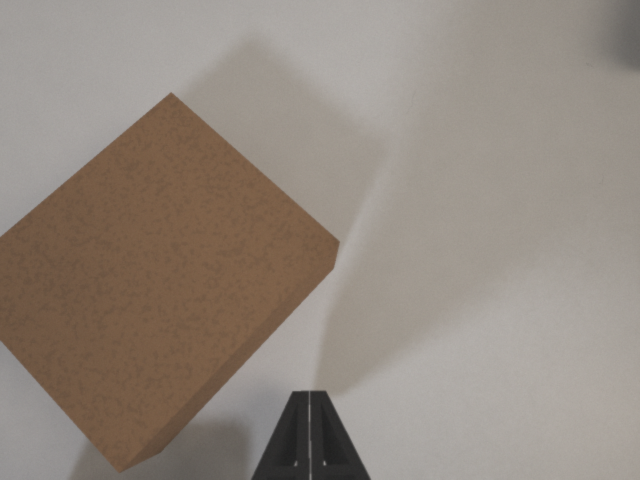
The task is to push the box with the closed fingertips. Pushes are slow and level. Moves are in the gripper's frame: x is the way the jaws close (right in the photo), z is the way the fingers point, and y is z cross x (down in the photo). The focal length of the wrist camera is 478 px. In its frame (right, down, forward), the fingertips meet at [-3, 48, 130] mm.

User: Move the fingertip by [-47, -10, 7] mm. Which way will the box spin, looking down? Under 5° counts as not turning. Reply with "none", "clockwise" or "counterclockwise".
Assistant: clockwise
